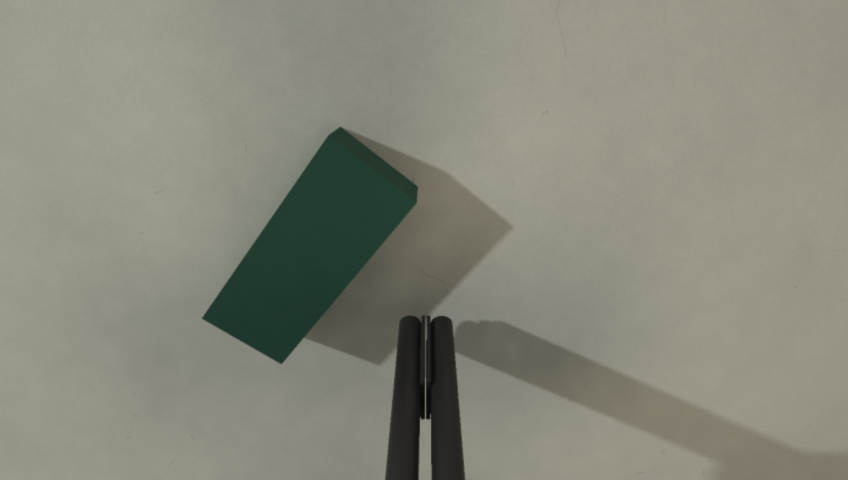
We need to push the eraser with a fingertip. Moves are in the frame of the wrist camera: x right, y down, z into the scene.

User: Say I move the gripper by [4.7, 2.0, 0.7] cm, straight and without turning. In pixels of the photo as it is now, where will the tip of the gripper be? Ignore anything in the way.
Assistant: [601, 403]

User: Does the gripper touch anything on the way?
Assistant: No.

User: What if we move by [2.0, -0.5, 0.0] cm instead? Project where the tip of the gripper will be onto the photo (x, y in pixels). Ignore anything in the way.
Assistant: [505, 313]

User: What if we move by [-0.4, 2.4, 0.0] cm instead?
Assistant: [410, 430]
